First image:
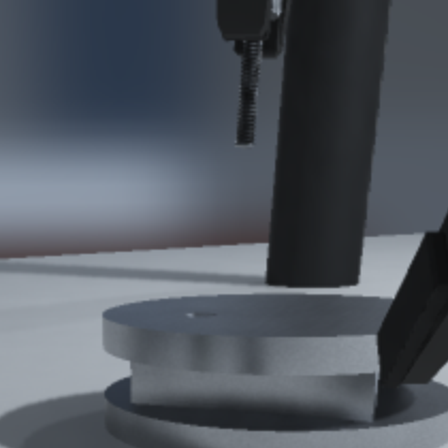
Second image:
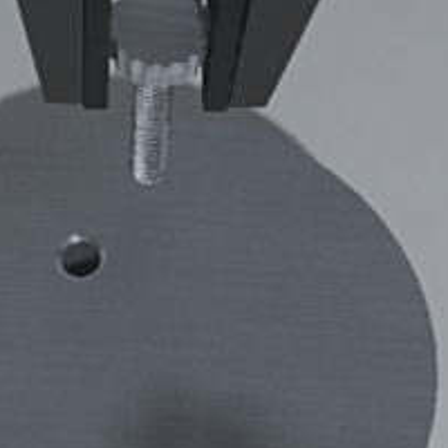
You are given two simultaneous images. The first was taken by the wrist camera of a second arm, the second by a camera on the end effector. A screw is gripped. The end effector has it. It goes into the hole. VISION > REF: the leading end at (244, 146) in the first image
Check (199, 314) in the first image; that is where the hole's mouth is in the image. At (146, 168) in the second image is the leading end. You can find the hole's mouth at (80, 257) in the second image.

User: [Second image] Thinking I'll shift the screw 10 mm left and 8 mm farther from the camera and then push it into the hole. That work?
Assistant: No. Swing the screw's back end 5° left and 3° farther from the camera, pivoting on its leading end. Then make that move, and guide it straight in.
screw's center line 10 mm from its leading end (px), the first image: (248, 92)
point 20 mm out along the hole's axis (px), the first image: (201, 211)
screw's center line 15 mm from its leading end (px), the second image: (153, 94)
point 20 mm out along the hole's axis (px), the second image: (63, 179)
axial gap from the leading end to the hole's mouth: 32 mm
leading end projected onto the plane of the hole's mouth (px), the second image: (160, 296)
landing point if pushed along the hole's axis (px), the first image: (240, 309)
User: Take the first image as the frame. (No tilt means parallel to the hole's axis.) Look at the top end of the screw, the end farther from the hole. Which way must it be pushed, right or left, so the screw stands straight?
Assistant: Left
